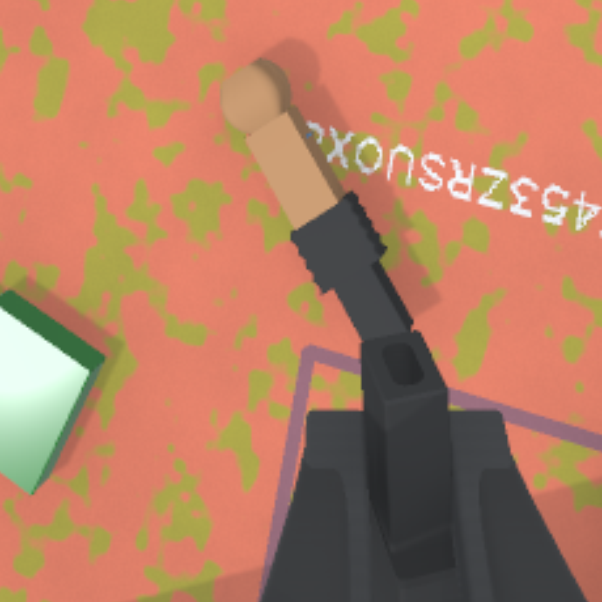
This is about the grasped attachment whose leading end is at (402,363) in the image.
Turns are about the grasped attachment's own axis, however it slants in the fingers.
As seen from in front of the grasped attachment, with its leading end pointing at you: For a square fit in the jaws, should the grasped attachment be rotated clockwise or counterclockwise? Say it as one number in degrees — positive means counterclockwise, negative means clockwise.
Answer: -13
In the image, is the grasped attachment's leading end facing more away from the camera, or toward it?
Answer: Toward
